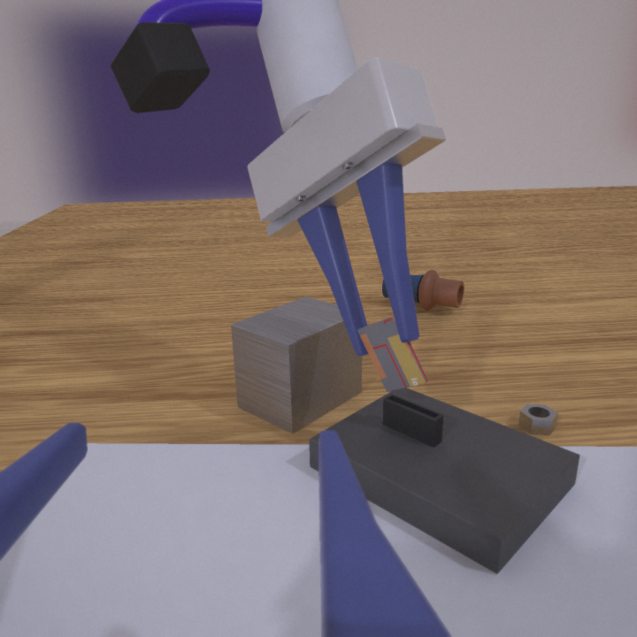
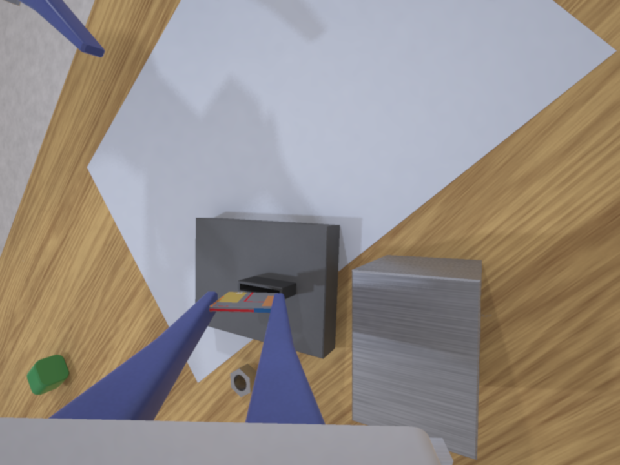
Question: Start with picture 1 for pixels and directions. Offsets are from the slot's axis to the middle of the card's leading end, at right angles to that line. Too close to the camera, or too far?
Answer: Too far.
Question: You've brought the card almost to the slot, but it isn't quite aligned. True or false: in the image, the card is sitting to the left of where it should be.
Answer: True
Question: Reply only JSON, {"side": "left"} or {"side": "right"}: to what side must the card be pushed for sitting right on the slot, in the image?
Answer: {"side": "right"}
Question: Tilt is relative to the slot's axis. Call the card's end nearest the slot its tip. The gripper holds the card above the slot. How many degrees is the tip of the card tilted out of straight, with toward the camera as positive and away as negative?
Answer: +13°
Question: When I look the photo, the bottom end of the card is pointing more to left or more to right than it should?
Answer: right
